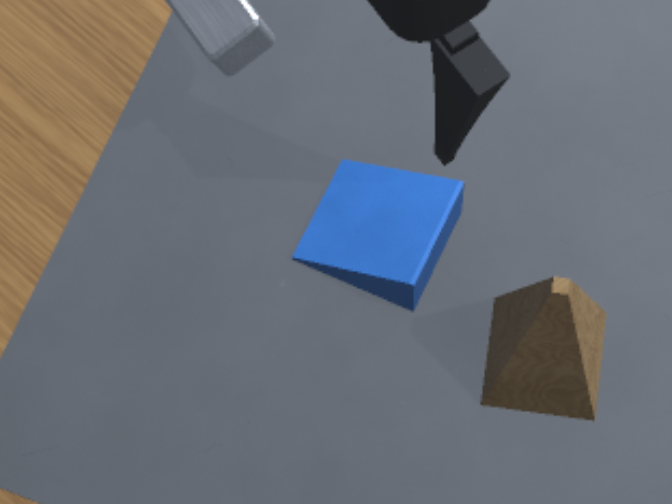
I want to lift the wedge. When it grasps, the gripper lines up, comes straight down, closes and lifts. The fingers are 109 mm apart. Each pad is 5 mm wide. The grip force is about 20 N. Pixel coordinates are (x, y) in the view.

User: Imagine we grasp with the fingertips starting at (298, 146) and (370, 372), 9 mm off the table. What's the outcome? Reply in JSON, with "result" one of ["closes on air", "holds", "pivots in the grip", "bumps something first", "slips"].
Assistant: {"result": "slips"}
